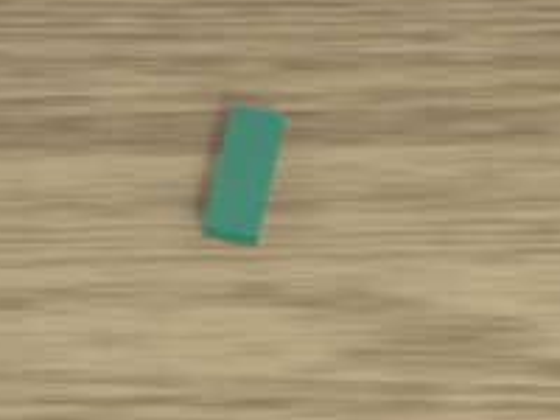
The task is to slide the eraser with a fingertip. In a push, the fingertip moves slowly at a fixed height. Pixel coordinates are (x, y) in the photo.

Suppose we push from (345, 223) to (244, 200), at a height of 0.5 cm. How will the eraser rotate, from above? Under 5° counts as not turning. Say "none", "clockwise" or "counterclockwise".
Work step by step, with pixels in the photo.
In the photo, it goes mostly left.
The center of mass is at (244, 175).
The push's line passes below the center of mass.
Pushing left, below the center of mass, turns it clockwise.
Answer: clockwise
